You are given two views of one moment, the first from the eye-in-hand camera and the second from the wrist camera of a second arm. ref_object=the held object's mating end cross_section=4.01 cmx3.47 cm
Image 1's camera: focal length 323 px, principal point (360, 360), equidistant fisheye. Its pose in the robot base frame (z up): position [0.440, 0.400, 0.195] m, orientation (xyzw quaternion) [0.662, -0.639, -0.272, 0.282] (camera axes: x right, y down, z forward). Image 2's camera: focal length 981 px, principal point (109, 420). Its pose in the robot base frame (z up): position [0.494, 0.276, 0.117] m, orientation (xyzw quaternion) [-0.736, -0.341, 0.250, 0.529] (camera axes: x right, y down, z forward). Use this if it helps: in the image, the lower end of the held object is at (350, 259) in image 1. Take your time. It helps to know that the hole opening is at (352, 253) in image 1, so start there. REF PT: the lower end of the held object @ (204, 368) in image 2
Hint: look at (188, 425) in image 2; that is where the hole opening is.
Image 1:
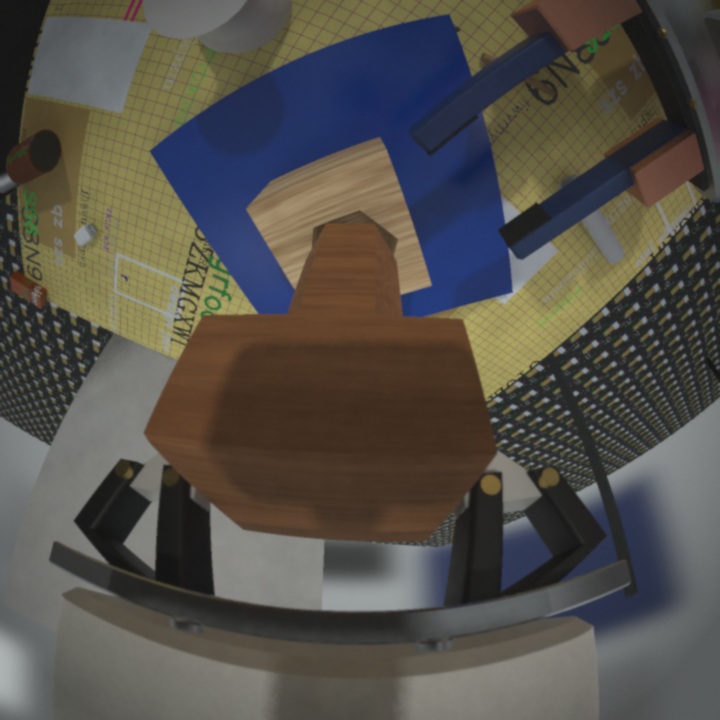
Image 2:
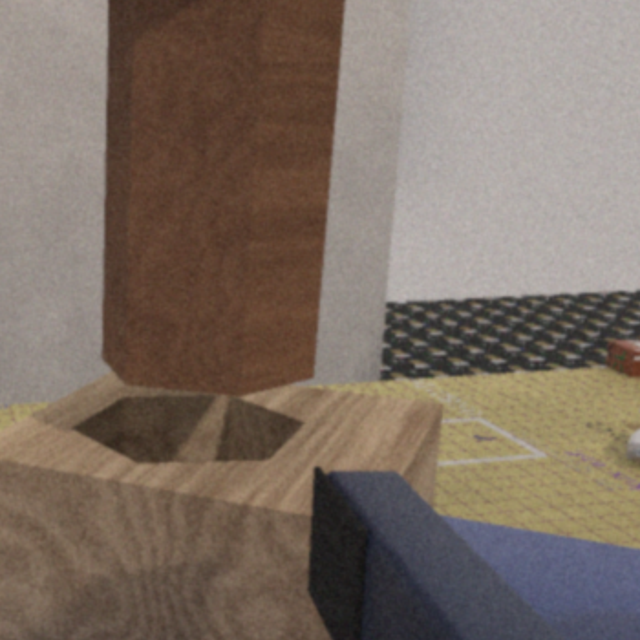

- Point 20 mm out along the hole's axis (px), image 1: (351, 275)
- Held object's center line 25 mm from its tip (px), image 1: (346, 291)
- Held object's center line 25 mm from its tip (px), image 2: (211, 231)
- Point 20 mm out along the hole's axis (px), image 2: (190, 322)
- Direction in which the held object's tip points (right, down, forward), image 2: [-0.02, 0.96, 0.29]
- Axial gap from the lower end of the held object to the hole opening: 11.9 mm
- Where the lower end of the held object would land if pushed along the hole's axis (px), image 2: (202, 429)
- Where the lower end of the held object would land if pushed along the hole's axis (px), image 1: (351, 247)
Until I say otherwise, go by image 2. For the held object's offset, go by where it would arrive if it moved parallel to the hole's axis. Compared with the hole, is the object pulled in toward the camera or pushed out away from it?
Pulled in
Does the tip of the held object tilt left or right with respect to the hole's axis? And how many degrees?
1° left
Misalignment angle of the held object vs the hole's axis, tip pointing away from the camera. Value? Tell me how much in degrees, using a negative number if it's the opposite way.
-2
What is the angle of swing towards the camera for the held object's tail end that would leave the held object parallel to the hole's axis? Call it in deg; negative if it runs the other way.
2
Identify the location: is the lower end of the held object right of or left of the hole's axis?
Right
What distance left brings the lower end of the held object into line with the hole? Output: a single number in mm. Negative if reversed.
2.7
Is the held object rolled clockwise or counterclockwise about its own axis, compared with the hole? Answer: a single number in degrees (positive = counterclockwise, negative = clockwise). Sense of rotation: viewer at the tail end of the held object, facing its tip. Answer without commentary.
-21
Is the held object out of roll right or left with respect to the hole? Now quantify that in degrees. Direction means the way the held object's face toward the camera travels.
21° left
